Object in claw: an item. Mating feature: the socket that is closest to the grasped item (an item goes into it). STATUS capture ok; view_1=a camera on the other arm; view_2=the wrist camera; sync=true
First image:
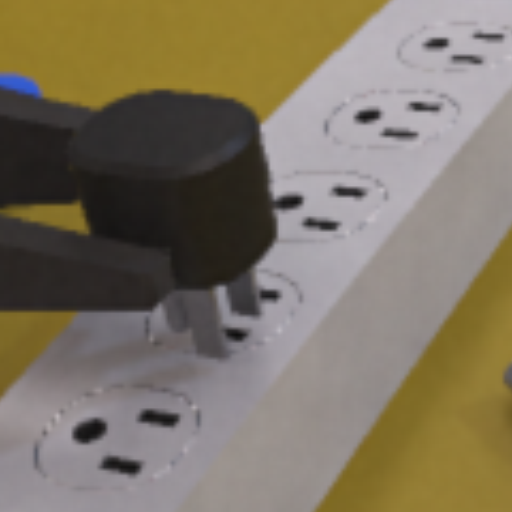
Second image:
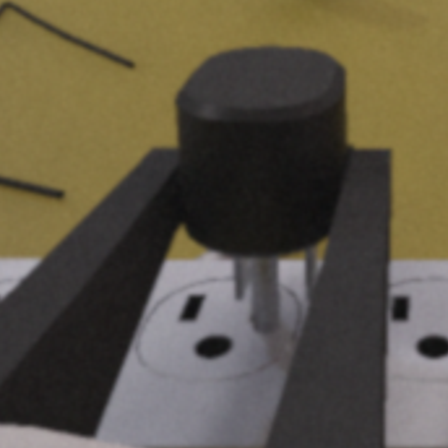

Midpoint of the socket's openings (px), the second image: (221, 325)
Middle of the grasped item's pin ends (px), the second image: (272, 308)

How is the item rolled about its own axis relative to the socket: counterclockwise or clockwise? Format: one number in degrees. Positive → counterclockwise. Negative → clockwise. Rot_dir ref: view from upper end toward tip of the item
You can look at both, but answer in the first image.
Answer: 0

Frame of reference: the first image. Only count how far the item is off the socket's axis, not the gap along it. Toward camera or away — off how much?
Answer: 8 mm toward the camera.
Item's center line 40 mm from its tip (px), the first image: (164, 147)
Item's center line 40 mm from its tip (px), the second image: (265, 98)
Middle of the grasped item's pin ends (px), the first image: (207, 331)
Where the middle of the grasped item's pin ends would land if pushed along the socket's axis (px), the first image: (209, 338)
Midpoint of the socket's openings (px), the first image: (221, 309)
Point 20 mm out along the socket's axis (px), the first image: (200, 221)

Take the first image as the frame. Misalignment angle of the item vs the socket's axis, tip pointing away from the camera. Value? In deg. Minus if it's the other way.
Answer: 2
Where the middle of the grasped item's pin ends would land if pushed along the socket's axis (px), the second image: (273, 317)
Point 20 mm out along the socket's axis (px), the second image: (212, 225)

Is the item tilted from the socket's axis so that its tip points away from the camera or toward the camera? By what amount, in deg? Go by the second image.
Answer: Toward, 2°

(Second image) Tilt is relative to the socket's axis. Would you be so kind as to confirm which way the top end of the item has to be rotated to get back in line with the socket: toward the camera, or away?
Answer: Toward
